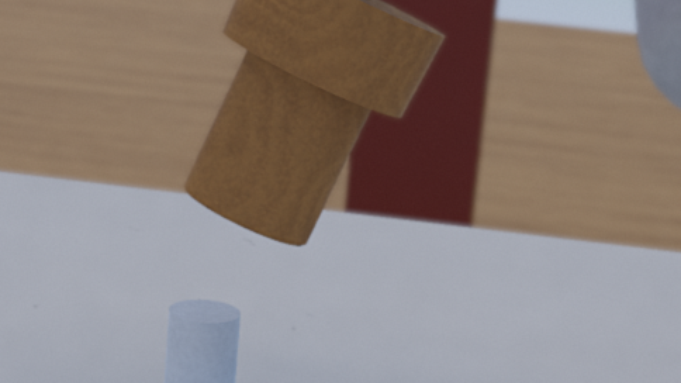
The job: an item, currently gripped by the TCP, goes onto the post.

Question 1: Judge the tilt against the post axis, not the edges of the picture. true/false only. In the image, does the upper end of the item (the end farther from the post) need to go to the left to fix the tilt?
true

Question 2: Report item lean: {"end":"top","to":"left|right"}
{"end":"top","to":"right"}

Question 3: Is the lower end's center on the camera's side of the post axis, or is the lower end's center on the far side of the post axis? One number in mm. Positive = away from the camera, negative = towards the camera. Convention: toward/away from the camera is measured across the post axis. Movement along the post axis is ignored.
-6

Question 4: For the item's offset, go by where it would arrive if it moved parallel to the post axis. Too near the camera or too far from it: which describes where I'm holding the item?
Too near the camera.

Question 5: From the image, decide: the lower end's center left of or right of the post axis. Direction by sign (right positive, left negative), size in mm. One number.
4

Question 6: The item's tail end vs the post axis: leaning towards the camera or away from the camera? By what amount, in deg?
away, 5.9 degrees

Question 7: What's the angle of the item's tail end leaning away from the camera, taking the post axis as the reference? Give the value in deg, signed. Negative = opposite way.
5.9

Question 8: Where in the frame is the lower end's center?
(244,215)

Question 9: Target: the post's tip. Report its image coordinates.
(204,311)

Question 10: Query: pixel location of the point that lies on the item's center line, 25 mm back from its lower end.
(338,19)

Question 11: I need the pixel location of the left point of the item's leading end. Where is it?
(182,187)

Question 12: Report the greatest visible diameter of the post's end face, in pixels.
71 px

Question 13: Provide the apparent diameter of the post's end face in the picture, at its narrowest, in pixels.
23 px

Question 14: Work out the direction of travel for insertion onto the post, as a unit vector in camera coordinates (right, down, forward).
[-0.08, 0.95, 0.31]

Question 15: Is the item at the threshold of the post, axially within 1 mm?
no

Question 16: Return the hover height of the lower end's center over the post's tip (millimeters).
14 mm

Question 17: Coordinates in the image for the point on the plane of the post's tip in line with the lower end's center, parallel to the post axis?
(235,330)

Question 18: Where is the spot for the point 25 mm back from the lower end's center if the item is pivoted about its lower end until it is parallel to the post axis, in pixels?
(260,1)
